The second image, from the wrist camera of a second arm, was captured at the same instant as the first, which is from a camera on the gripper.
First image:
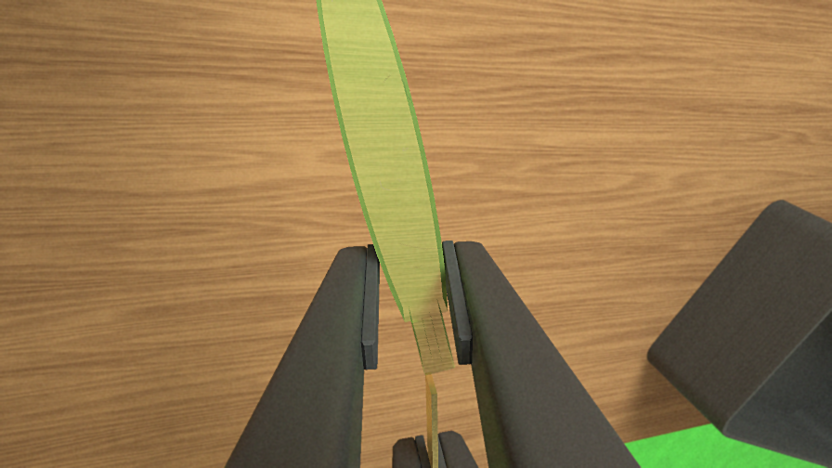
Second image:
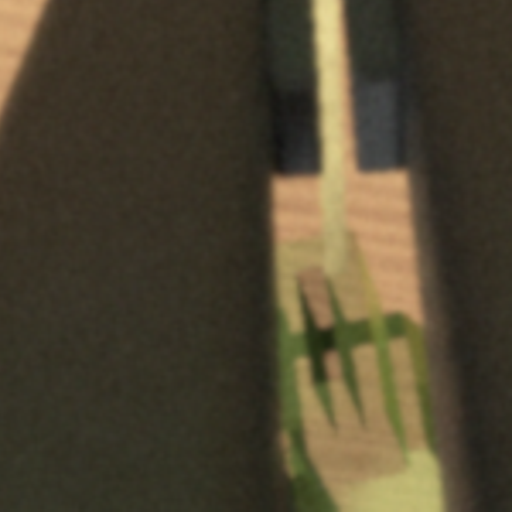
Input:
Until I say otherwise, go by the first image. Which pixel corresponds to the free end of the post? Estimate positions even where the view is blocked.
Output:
(431, 383)
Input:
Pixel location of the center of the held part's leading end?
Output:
(437, 360)
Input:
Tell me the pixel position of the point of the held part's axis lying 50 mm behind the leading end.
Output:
(375, 112)
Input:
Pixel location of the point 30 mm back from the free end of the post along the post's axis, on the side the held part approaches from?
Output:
(428, 259)
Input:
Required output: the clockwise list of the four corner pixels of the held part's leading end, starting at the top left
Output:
(420, 353), (448, 346), (455, 368), (424, 376)
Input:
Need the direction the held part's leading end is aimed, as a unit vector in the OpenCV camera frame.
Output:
[0.23, 0.95, 0.20]
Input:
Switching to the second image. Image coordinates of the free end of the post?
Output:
(333, 229)
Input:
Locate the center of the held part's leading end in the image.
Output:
(317, 324)
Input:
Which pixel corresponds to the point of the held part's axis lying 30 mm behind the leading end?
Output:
(391, 486)
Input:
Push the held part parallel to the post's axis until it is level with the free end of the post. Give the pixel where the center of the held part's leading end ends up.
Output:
(313, 243)
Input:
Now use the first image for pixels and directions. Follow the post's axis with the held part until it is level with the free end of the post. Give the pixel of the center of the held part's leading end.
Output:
(437, 385)
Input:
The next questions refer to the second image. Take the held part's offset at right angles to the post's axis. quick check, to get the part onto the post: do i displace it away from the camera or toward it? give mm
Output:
away from the camera, 1.0 mm
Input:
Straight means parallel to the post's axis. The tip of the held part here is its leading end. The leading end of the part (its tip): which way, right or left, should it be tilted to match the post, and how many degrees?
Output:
Right, 9°
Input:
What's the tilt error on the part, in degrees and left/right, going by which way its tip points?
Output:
9° left
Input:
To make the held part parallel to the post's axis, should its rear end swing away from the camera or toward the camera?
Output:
toward
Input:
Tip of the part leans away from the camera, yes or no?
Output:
No
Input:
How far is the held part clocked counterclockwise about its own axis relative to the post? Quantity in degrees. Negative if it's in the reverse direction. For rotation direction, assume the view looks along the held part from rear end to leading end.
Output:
-4
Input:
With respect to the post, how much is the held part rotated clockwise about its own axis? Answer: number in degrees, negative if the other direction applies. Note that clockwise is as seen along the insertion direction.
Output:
4
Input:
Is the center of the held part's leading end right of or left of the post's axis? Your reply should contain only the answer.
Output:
left
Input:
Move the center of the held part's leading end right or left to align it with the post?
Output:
right
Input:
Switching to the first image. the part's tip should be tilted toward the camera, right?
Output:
no
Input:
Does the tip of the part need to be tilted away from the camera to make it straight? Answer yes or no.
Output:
yes
